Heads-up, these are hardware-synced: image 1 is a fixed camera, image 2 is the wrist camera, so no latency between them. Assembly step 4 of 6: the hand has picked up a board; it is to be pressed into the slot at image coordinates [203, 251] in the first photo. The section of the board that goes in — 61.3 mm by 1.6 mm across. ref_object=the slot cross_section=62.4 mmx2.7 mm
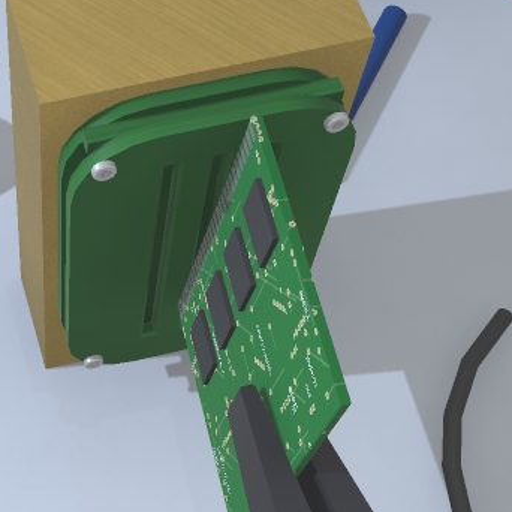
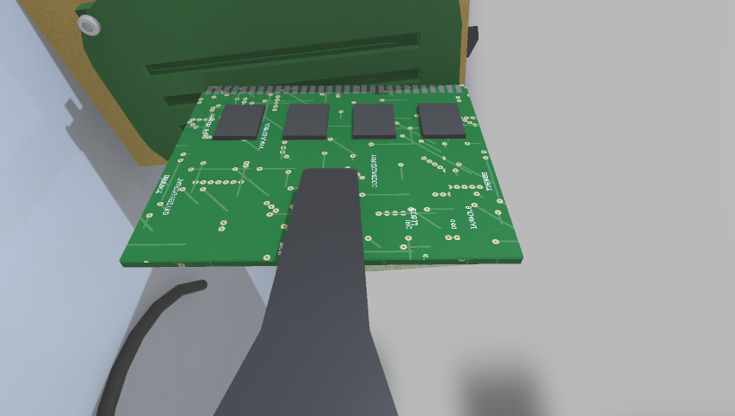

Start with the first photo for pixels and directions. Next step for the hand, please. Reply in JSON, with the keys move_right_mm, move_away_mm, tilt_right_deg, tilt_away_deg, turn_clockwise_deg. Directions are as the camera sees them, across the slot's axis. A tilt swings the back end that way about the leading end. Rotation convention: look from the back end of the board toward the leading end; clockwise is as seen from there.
{"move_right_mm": -3.8, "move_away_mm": 10.9, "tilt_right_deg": 4, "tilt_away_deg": 2, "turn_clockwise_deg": -7}
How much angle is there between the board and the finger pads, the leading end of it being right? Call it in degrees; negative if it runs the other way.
7.4
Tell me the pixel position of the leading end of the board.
(214, 219)
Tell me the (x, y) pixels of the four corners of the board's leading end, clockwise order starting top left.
(250, 117), (259, 117), (185, 301), (177, 302)
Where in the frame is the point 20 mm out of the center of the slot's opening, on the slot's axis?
(235, 342)
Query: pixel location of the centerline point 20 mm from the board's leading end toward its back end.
(240, 314)
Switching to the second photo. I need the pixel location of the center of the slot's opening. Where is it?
(288, 89)
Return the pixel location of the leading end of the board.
(336, 87)
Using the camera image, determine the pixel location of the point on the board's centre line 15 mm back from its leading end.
(333, 123)
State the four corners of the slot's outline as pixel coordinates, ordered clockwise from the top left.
(162, 98), (418, 70), (419, 80), (167, 107)
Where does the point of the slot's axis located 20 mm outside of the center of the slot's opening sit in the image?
(277, 145)
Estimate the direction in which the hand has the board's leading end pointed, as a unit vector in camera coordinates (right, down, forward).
[-0.01, -0.71, 0.70]
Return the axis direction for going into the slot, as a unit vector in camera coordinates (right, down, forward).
[0.00, -0.76, 0.64]
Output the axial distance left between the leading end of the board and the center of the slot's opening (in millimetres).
0.4
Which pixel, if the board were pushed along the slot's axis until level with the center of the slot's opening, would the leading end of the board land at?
(336, 86)
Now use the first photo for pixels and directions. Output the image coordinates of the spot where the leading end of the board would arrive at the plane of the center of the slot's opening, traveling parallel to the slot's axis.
(213, 218)
